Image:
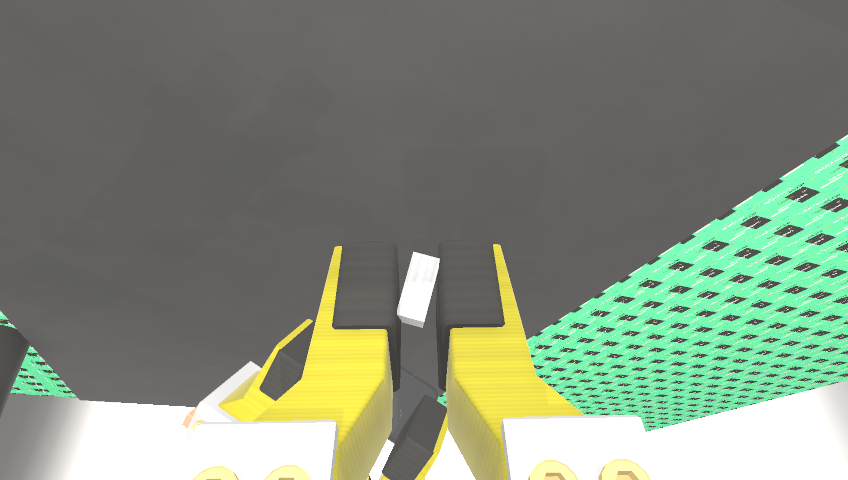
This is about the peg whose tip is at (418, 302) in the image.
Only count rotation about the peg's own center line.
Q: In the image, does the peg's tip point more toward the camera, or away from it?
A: away

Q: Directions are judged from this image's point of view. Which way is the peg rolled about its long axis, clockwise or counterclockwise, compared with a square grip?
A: clockwise

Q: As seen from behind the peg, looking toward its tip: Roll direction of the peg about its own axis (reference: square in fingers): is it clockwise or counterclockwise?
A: clockwise
